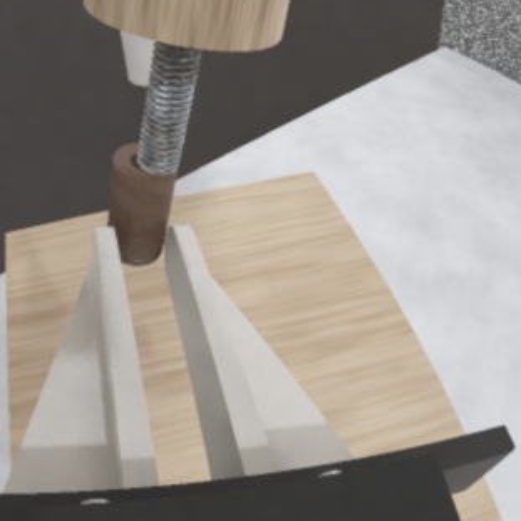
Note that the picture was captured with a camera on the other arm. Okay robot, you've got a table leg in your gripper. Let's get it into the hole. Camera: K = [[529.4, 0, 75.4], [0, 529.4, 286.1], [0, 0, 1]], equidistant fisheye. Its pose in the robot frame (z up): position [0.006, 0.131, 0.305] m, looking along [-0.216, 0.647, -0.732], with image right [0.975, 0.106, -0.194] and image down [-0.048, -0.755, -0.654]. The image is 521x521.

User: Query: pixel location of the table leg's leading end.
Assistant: (157, 163)
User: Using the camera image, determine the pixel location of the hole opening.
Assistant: (145, 161)
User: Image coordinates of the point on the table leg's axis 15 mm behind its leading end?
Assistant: (174, 66)
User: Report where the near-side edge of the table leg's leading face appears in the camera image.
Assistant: (156, 175)
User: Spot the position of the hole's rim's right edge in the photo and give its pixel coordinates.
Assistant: (161, 163)
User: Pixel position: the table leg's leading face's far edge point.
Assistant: (159, 151)
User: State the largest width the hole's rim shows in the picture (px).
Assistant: 32
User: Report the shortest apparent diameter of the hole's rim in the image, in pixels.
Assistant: 18
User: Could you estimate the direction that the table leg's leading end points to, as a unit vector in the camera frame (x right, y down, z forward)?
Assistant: [-0.05, 0.65, 0.76]
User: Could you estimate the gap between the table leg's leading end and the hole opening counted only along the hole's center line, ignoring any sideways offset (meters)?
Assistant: 0.0244
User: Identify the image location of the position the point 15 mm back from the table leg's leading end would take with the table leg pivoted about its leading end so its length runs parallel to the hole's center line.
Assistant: (171, 66)
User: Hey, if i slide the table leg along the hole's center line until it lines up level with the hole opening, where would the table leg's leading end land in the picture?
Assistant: (139, 279)
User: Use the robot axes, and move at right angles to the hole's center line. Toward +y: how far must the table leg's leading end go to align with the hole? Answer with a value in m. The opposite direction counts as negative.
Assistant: 0.0345
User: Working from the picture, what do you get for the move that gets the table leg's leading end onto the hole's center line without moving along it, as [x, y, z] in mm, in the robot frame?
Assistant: [0.7, 34.5, -0.2]
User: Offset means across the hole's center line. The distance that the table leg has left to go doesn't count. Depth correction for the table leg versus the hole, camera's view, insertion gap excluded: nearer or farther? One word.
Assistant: farther
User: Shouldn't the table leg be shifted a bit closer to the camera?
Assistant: No
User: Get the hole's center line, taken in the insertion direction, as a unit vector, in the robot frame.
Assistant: [-0.22, 0.00, -0.98]
